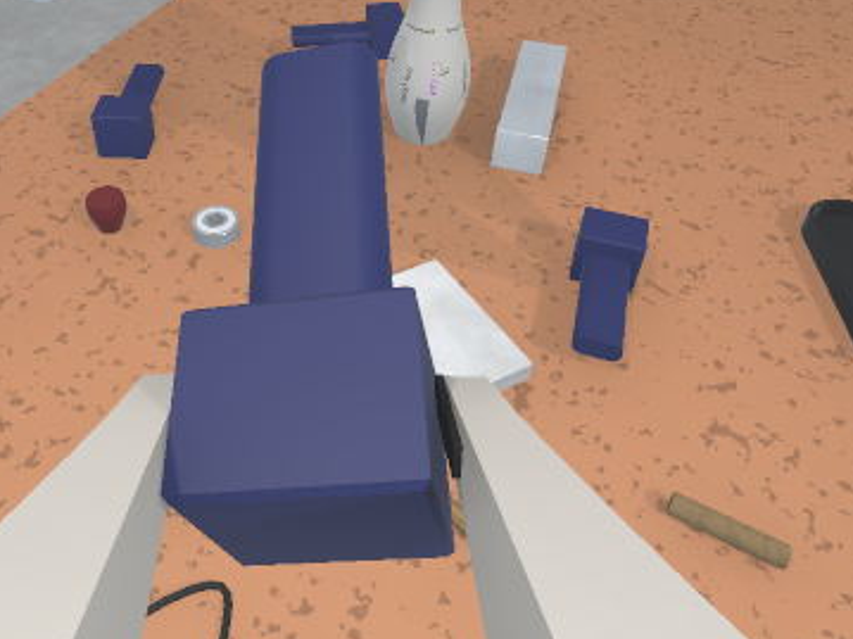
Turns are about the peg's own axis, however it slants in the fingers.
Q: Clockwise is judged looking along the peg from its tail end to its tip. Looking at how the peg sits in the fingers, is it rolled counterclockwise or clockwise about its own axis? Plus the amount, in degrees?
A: 13 degrees counterclockwise
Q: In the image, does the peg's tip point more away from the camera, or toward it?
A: away
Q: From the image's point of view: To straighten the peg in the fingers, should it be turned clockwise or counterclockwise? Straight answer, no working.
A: clockwise
